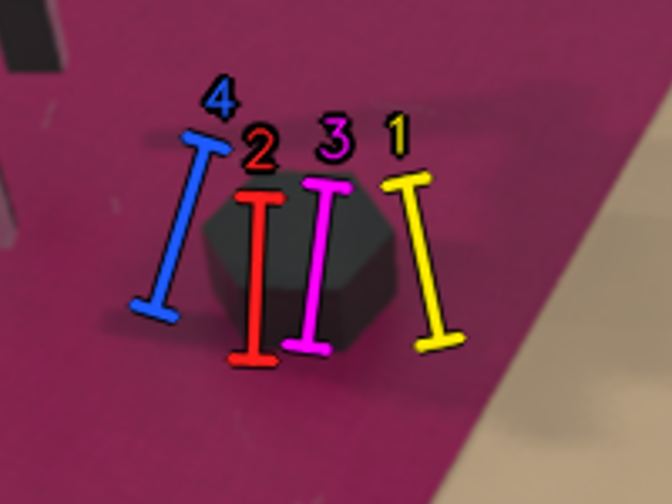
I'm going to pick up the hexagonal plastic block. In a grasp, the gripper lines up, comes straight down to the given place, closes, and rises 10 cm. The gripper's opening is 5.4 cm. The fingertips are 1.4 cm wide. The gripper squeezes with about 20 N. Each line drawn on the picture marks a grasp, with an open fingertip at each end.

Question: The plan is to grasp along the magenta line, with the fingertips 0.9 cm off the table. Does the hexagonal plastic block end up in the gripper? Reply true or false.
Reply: true
